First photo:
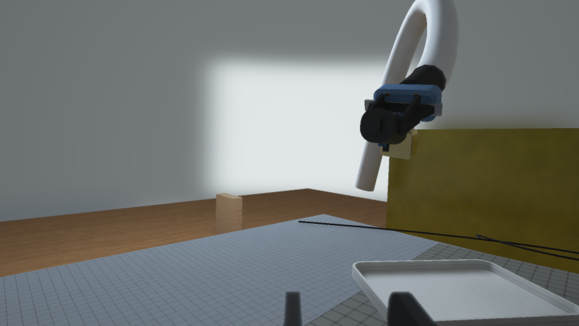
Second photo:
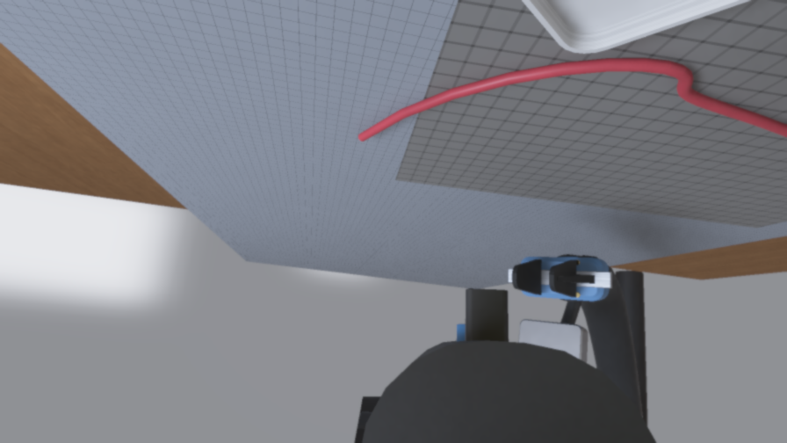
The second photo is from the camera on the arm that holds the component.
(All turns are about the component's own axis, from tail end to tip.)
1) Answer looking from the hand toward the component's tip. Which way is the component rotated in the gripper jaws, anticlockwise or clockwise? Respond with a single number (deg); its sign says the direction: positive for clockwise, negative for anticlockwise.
+3

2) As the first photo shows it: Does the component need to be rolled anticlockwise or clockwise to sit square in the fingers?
clockwise
